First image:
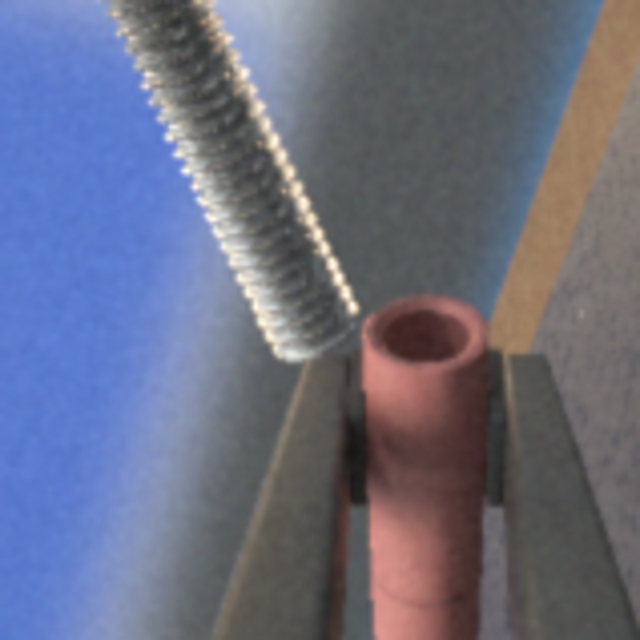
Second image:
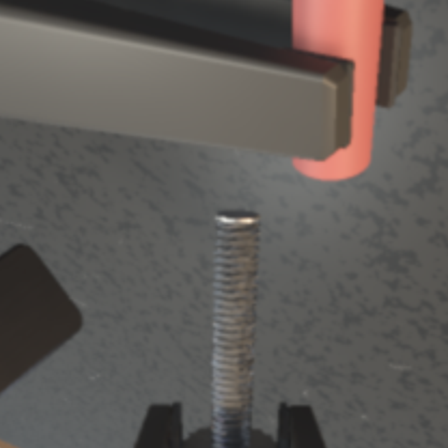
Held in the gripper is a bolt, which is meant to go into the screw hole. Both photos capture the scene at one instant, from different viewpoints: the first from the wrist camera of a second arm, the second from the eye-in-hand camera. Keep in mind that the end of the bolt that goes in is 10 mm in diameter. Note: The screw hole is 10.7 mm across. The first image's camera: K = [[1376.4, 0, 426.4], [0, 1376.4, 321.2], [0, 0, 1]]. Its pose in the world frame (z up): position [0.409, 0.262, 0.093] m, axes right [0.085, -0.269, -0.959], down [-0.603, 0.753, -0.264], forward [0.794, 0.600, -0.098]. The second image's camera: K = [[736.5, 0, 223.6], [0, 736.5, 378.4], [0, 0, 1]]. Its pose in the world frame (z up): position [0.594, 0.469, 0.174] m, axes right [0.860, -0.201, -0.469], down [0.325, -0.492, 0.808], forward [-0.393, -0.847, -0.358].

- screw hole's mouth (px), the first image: (426,330)
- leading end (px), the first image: (318,336)
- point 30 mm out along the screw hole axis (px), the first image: (425,109)
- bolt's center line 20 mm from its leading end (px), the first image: (240,174)
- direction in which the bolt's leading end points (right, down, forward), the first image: [0.36, 0.82, 0.44]
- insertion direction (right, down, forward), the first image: [0.00, 0.80, 0.60]
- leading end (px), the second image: (238,214)
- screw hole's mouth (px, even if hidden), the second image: (330,160)
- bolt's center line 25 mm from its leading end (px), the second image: (234,326)
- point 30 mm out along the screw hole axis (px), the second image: (325,279)
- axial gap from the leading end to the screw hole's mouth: 11 mm
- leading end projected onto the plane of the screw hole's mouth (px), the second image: (235,167)
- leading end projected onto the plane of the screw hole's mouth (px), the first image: (323,413)
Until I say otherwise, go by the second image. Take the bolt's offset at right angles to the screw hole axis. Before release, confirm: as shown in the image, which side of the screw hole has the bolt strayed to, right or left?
Left
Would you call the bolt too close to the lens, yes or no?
Yes
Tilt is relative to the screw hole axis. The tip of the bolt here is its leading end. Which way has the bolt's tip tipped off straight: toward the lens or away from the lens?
Away from the lens, by 22°.
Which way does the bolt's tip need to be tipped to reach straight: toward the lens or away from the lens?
Toward the lens, by 22°.
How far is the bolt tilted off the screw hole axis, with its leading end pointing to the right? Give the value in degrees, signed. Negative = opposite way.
4
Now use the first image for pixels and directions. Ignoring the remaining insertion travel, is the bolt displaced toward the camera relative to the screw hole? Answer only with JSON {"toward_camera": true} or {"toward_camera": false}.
{"toward_camera": true}
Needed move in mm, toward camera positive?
-15 mm
